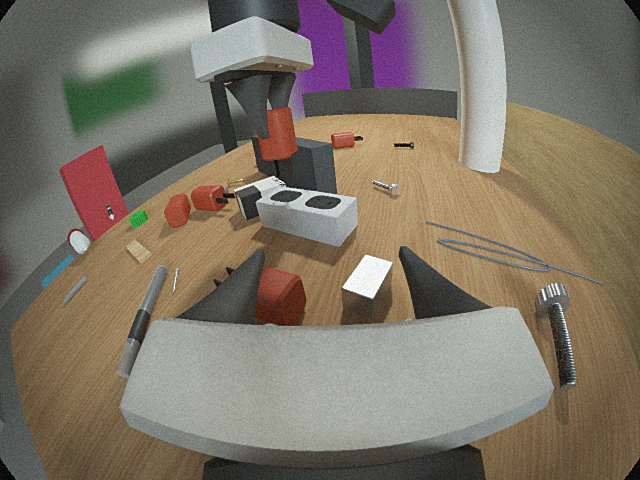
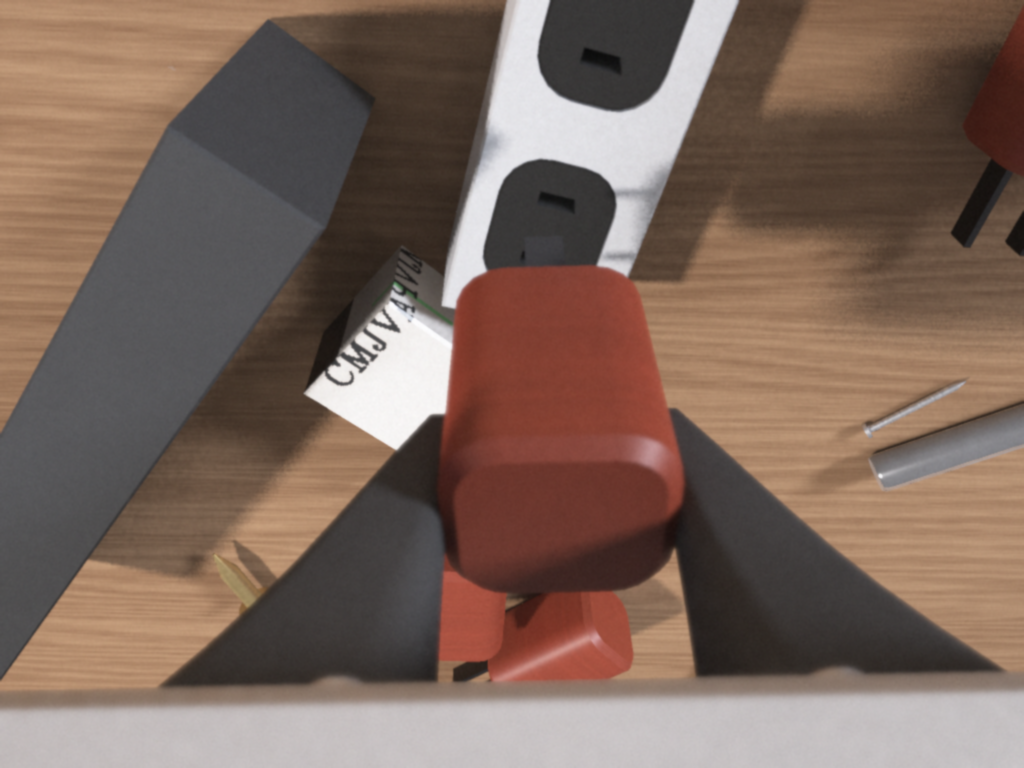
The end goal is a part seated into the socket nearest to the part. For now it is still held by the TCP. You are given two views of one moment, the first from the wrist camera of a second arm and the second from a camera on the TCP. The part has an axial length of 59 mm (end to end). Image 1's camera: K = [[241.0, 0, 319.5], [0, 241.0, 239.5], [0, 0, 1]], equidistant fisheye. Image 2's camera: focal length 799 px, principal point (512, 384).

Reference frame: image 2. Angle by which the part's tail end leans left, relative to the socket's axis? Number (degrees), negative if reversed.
+1

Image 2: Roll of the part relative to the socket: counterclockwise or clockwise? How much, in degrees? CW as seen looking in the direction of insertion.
16 deg counterclockwise

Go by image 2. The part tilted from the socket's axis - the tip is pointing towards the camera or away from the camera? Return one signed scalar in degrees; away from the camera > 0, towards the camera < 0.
0

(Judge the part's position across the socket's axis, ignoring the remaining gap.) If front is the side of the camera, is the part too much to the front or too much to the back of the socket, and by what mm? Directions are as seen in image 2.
Too much to the front, 1.7 mm.
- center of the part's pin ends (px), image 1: (284, 176)
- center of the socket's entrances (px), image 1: (285, 195)
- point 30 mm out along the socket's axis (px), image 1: (279, 164)
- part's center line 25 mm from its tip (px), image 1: (279, 149)
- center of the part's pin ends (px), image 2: (543, 272)
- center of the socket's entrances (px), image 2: (548, 232)
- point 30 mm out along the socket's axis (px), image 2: (557, 317)
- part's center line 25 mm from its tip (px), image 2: (549, 357)
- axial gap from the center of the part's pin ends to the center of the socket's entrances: 18.1 mm
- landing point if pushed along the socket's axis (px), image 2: (539, 225)
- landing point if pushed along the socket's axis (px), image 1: (288, 194)

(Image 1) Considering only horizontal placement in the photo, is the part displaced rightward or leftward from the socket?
It's displaced rightward.
